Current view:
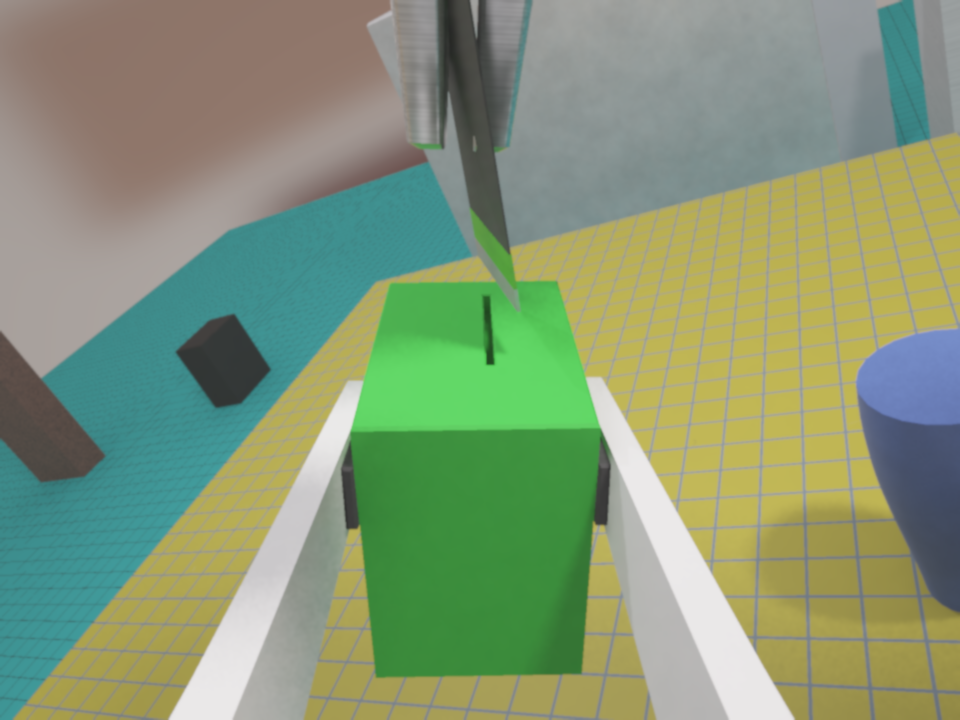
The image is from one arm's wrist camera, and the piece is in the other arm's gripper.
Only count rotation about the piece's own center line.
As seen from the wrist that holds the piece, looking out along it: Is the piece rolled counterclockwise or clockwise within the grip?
Counterclockwise
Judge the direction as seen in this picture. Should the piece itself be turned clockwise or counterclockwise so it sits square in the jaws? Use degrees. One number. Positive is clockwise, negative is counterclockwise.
16
